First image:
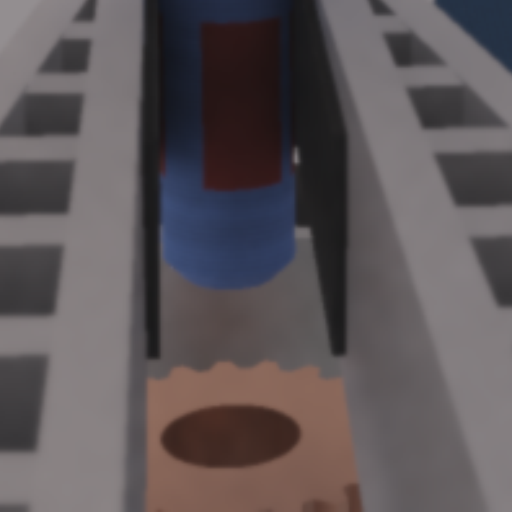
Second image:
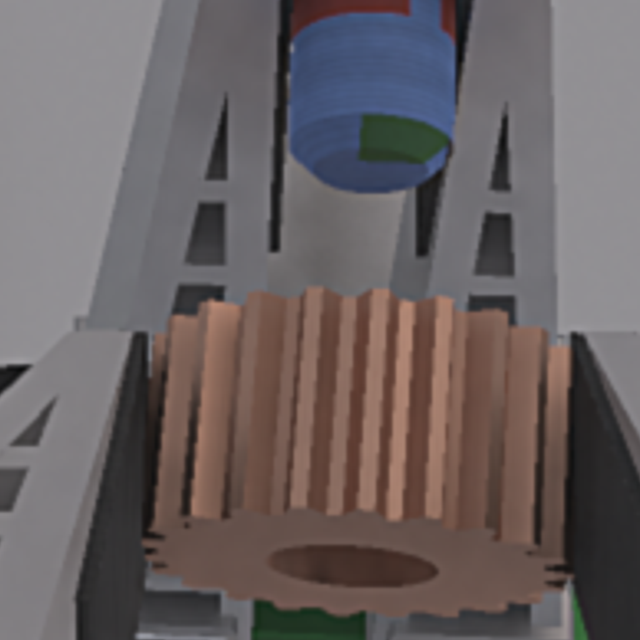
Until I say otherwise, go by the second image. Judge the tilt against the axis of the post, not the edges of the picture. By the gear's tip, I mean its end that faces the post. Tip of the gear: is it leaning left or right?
Right.
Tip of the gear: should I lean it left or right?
Left.
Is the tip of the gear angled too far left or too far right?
Too far right
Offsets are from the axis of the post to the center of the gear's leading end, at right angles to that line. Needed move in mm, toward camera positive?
6.2 mm
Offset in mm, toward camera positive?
-6.2 mm
